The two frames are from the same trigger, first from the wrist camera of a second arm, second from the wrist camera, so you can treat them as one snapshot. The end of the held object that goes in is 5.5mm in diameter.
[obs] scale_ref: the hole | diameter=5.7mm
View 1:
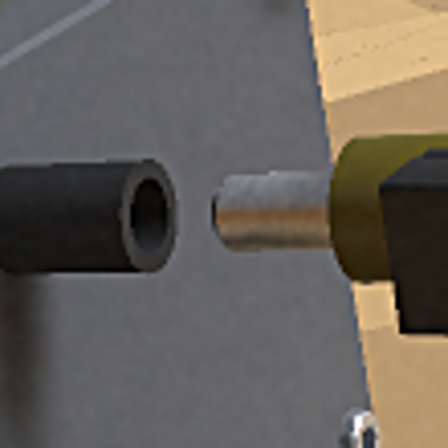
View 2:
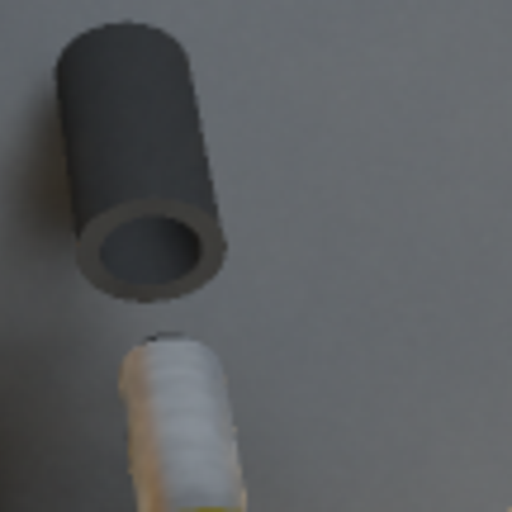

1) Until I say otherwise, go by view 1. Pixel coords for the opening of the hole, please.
[149, 216]

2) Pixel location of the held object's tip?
[224, 213]

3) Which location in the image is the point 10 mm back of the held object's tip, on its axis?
[348, 210]

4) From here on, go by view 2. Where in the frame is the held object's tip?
[167, 358]

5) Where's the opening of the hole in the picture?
[150, 250]

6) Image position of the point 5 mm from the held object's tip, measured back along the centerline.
[182, 452]

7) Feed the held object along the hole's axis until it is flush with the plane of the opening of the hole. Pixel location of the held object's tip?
[150, 249]

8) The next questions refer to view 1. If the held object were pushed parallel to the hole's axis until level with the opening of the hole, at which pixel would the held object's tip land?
[148, 215]

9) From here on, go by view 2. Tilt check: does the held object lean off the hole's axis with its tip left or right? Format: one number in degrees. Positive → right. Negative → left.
0

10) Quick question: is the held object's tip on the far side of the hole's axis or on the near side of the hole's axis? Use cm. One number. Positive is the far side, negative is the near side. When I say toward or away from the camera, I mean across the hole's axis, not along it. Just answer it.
0.0

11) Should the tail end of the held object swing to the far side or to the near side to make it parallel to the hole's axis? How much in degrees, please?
0°
